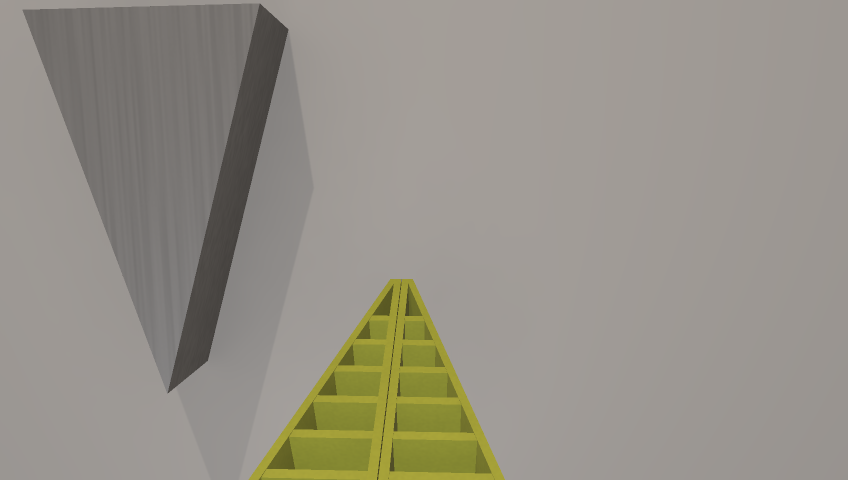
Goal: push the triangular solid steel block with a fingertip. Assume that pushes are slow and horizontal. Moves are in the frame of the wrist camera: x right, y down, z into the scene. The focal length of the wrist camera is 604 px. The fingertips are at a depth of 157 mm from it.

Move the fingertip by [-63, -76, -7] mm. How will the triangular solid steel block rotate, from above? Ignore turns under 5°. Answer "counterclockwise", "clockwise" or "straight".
counterclockwise

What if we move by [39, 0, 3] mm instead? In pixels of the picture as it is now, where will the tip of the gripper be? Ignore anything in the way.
[551, 304]

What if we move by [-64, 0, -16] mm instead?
[126, 312]
